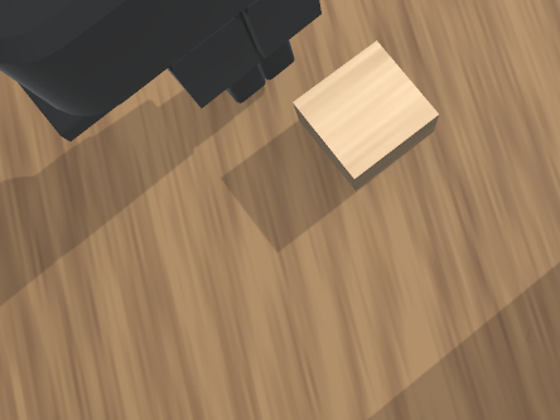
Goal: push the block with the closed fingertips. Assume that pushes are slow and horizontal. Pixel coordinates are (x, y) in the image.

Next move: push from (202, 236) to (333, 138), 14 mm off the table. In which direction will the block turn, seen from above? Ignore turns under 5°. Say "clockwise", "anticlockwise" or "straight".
straight
